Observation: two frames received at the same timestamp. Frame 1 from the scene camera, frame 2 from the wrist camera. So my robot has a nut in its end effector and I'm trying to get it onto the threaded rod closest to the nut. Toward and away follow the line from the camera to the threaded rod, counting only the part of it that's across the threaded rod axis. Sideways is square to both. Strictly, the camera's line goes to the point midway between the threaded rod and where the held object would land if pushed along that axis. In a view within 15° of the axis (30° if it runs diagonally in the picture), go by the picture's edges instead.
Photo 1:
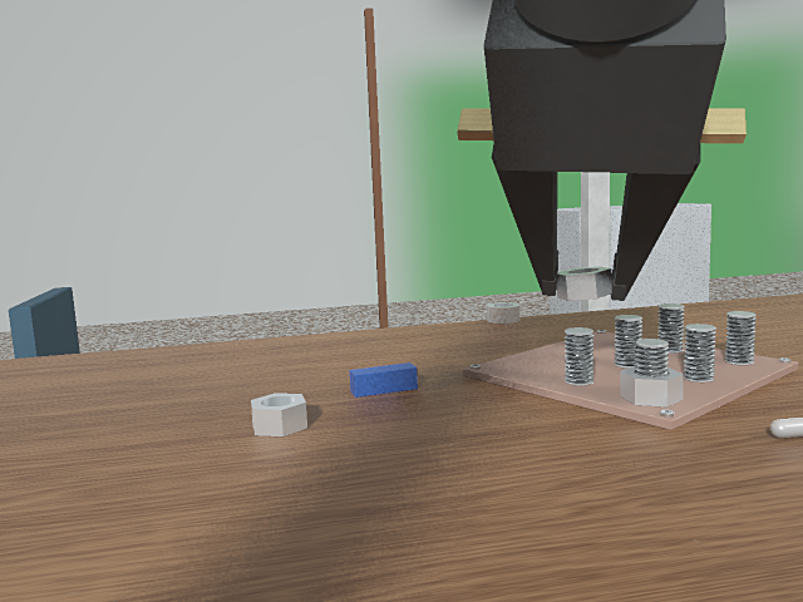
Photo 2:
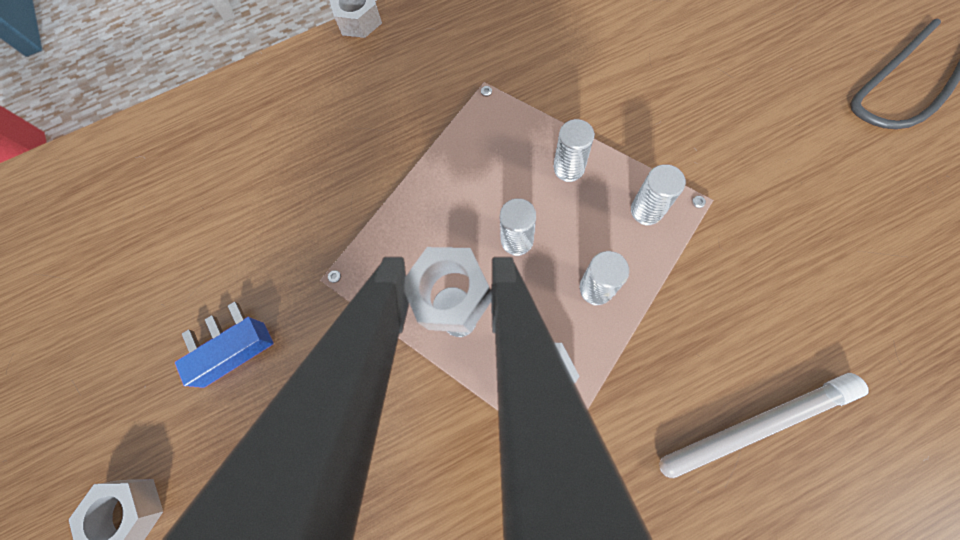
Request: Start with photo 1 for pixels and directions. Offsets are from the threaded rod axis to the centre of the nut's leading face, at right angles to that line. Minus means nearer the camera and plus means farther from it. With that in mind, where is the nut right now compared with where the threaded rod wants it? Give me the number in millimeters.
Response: -1.3 mm
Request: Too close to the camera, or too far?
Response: Too close.
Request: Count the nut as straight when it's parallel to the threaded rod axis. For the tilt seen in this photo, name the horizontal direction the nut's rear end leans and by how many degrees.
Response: Left, 5°
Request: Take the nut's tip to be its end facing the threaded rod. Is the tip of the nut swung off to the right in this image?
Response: Yes.
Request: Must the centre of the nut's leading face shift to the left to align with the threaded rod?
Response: Yes
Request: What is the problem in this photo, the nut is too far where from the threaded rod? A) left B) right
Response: B
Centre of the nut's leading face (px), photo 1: (585, 295)
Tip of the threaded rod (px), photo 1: (578, 330)
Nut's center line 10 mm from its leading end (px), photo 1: (583, 277)
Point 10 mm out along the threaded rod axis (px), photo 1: (578, 312)
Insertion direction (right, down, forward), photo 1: [0.04, 0.99, 0.16]
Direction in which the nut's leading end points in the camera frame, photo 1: [0.13, 0.98, 0.14]
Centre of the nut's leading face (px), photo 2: (453, 295)
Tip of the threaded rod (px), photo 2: (451, 305)
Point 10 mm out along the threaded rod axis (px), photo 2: (447, 298)
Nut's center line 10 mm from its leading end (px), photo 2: (446, 287)
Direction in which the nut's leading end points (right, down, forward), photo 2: [0.16, 0.31, 0.94]
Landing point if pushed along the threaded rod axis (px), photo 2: (459, 308)
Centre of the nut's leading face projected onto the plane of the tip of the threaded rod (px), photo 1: (585, 330)
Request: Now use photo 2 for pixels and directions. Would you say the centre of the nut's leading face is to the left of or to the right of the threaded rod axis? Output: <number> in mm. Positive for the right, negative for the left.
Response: 2.4
